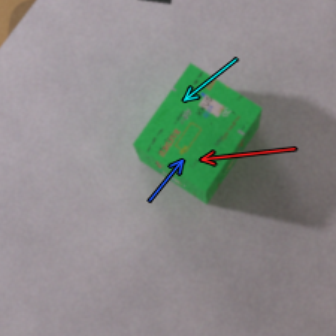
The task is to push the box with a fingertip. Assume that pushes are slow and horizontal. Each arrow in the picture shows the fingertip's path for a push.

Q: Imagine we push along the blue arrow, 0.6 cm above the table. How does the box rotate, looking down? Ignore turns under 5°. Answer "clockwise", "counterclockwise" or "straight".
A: straight

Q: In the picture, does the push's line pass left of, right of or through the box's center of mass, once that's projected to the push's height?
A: Through it
